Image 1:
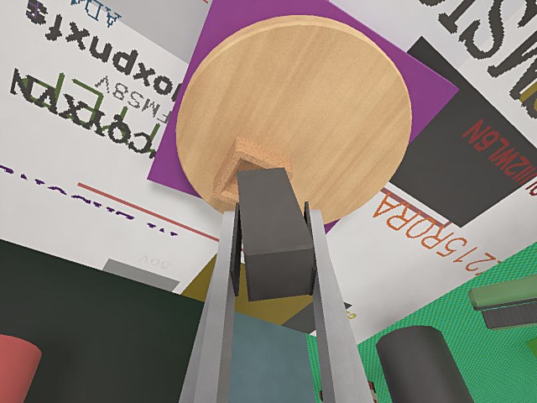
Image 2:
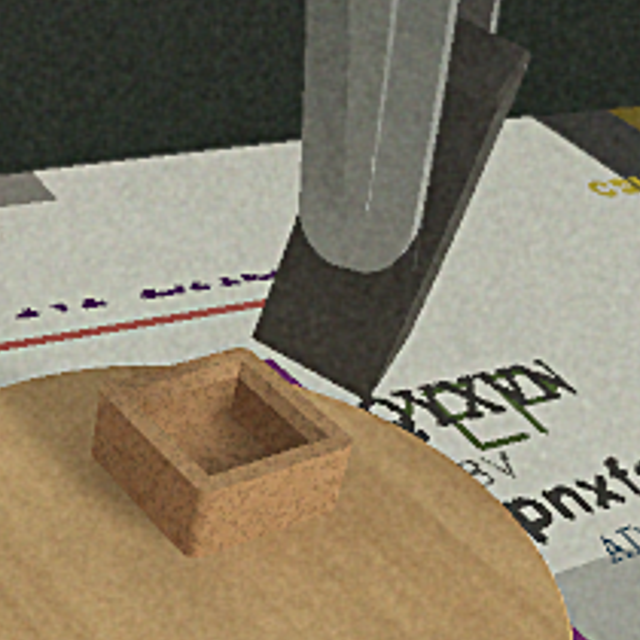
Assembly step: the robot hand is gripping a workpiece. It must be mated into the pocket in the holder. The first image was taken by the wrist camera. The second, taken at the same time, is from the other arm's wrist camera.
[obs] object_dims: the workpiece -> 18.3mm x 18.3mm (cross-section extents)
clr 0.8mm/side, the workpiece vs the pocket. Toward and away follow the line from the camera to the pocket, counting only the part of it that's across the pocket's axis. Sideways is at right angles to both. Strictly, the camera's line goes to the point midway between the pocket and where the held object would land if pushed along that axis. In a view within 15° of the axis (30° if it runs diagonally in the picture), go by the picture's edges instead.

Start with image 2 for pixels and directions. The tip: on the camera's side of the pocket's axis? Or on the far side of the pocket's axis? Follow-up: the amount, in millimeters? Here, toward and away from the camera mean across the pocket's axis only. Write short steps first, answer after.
Image 2: tip at (331, 340), pocket at (226, 414)
Image 1: tip at (261, 189), pocket at (251, 185)
Let g be the gap along the axis, d the offset away from image 2's camera, and s the offset to the right in image 2
s ≈ 13.1 mm
In image 2 it looks 13.0 mm out along the axis: 0.82 g + 0.57 d - 0.02 s = 13.0
In image 1 it looks 3.8 mm across the axis (right is positive): -0.95 d - 0.31 s = 3.8
Solving: g = 21.9 mm, d = -8.3 mm
=> 8.3 mm to the camera's side

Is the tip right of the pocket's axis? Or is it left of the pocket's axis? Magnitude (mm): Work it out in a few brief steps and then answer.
Tip at (331, 340), pocket at (226, 414)
Gap along the axis ≈ 21.7 mm
Pushed straight in, it lands at (303, 463)
Its miss has a component of 85.6 px right
Scale that way ≈ 6.52 px/mm
Offset = 85.6 / 6.52 = 13.1 mm
=> 13.1 mm right

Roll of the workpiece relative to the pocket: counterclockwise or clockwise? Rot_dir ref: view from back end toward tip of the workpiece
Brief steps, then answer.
Across its tip, its midline runs from (280, 312) to (382, 368)
Matched to the pocket, that would run from (297, 302) to (366, 379)
So it's rolled about 30° counterclockwise
=> counterclockwise

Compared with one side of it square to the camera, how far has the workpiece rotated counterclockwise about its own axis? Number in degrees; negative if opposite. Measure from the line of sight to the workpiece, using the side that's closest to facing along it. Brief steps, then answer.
Across its tip, its midline runs from (280, 312) to (382, 368)
Square to the camera, that would run from (277, 316) to (384, 364)
So it's rolled about 8° clockwise
=> -8

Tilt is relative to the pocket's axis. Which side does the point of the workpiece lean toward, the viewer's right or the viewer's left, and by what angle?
The viewer's left, 8°

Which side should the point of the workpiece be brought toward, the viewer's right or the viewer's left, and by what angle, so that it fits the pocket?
The viewer's right, 8°

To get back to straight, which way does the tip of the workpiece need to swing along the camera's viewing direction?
Toward the camera

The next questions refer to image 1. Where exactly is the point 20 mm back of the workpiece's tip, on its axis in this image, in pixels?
(267, 217)

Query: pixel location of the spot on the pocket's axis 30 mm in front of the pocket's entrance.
(252, 231)

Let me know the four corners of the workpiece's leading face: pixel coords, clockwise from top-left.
(238, 172), (281, 168), (282, 205), (242, 209)

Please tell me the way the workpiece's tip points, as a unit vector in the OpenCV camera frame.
[-0.12, -0.51, 0.85]

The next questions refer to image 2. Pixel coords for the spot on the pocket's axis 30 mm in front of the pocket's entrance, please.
(257, 243)

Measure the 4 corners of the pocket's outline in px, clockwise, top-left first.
(138, 395), (239, 367), (313, 433), (211, 466)

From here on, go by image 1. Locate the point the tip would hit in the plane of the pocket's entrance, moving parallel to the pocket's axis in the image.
(259, 158)
